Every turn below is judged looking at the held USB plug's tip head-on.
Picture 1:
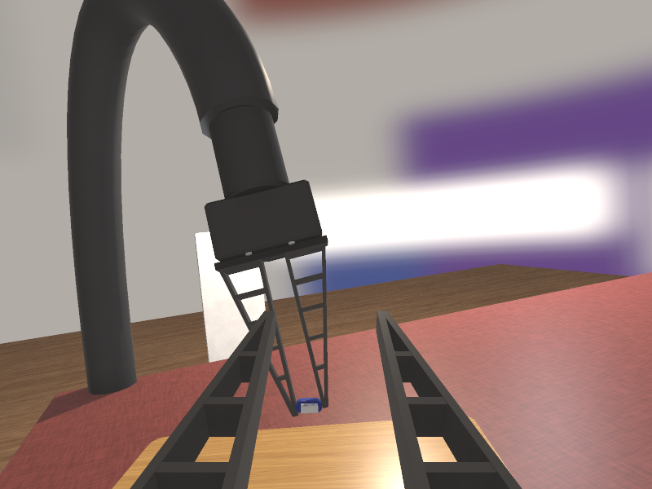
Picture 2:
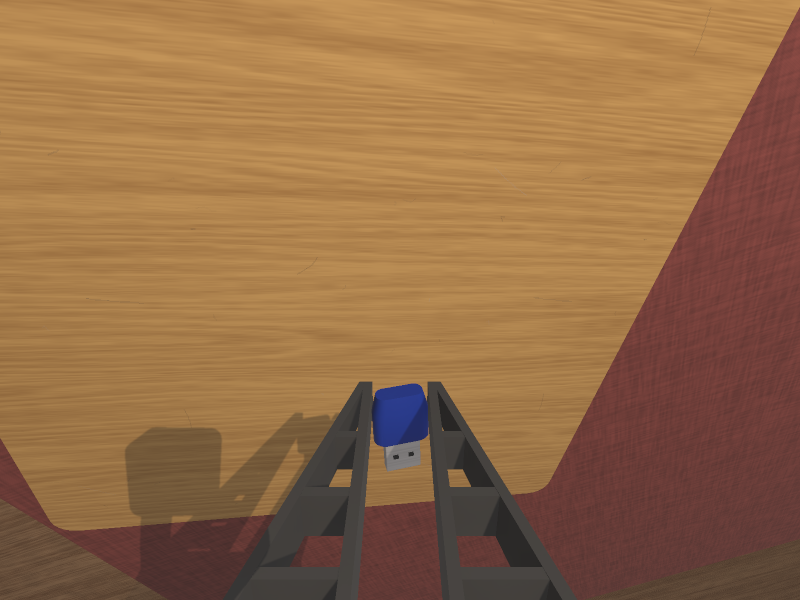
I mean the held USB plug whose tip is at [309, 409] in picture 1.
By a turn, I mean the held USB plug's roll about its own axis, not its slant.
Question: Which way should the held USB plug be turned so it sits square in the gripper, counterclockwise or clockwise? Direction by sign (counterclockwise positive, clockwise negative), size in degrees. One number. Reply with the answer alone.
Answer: 14
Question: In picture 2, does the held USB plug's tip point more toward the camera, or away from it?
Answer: Away
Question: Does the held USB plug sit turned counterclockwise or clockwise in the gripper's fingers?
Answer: Clockwise
